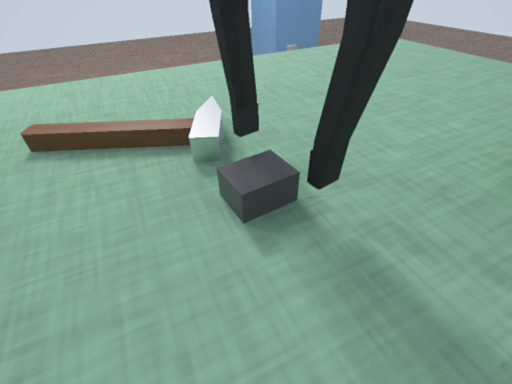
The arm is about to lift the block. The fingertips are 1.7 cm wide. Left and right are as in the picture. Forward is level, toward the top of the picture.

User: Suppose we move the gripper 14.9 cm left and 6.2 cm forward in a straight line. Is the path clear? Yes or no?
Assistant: Yes
